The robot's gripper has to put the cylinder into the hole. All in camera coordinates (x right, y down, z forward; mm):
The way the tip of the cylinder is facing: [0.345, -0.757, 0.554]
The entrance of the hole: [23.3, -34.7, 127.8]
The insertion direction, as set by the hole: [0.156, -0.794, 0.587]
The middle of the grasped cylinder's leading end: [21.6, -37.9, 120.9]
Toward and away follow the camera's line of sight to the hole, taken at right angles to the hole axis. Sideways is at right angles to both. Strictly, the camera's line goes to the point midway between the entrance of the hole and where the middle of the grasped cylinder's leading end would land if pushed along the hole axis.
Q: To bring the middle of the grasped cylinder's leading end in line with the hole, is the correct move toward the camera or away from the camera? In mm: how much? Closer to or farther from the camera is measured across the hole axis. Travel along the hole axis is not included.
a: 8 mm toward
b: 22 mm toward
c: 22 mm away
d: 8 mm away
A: d
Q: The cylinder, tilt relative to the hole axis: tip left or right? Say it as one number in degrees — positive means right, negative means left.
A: 11
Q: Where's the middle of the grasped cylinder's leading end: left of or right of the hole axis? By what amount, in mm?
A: 1 mm left
